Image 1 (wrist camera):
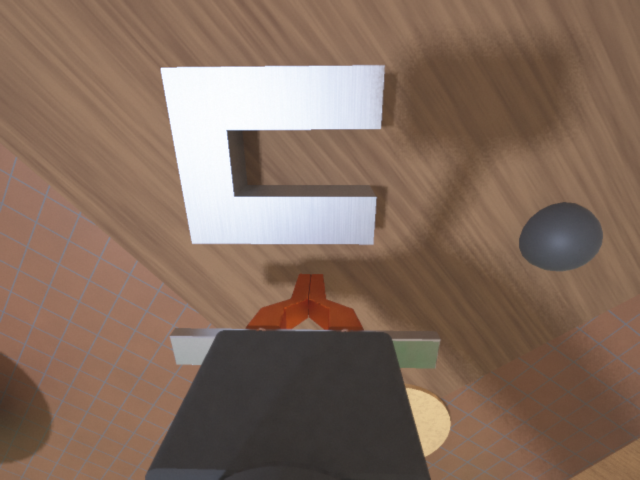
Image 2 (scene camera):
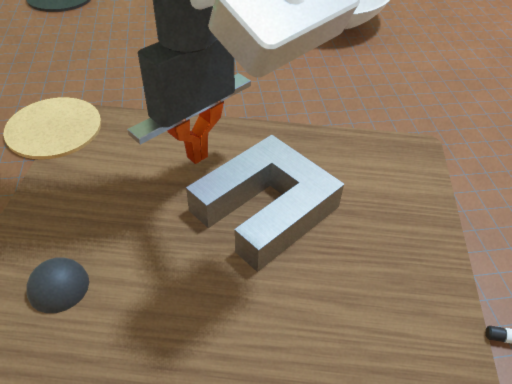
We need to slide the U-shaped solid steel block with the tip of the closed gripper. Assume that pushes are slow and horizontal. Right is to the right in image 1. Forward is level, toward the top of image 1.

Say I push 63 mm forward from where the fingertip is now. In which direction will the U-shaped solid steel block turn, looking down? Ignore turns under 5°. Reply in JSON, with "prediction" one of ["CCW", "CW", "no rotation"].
{"prediction": "CCW"}
